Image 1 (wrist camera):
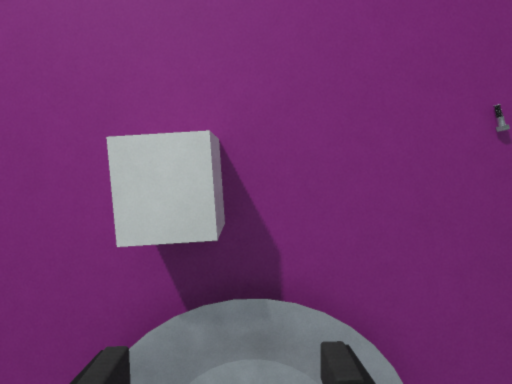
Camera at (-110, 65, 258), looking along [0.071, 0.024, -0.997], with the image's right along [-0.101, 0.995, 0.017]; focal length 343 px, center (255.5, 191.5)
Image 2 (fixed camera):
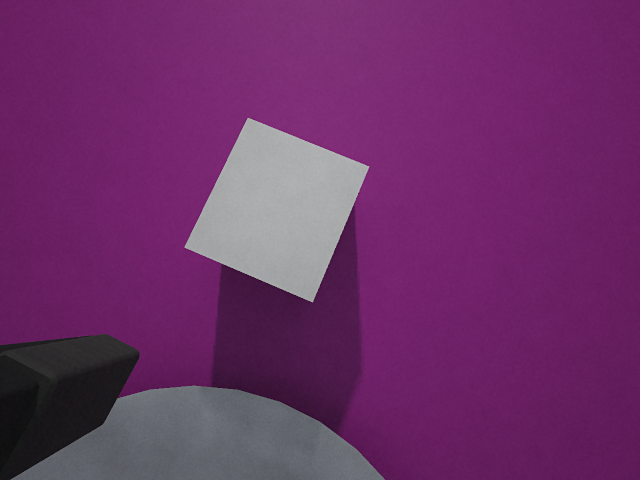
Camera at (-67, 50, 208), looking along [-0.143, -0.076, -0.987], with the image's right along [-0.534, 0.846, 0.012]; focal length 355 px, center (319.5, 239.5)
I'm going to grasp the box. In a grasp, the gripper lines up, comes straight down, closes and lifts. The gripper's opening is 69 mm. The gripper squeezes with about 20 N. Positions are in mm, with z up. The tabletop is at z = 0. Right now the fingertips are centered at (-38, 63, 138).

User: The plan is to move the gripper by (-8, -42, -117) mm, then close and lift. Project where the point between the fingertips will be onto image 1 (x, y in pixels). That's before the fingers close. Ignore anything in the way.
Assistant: (178, 251)

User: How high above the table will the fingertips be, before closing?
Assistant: 22 mm

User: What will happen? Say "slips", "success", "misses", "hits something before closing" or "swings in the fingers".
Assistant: misses

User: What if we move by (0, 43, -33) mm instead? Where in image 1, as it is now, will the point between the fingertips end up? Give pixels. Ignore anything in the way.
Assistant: (322, 330)

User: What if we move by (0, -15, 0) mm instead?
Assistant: (184, 359)

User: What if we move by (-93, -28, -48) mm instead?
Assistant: (192, 116)

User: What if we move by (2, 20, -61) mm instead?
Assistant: (269, 306)

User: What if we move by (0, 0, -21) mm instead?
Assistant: (229, 335)

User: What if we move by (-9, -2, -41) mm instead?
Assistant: (228, 295)

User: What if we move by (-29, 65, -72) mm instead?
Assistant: (352, 252)

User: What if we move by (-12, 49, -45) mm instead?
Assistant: (332, 296)
